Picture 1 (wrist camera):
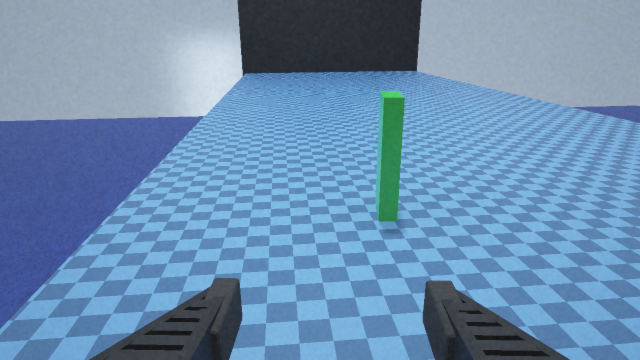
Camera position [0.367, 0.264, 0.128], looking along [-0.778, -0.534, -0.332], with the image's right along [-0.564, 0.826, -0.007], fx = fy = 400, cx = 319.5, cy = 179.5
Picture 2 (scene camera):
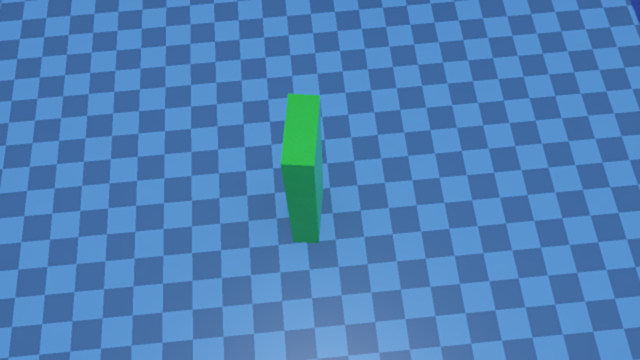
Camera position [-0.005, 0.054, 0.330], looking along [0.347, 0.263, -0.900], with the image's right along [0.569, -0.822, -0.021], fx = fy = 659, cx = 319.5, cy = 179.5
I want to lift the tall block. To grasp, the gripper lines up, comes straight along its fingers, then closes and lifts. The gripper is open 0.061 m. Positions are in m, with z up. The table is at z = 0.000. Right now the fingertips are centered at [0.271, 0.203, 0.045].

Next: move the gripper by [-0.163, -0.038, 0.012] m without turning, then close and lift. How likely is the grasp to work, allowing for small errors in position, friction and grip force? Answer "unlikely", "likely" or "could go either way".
could go either way

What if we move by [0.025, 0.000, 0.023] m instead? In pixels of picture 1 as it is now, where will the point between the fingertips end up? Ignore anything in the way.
[281, 276]

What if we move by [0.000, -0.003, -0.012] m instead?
[325, 327]

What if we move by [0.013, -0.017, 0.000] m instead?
[267, 302]

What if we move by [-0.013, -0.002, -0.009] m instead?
[346, 301]
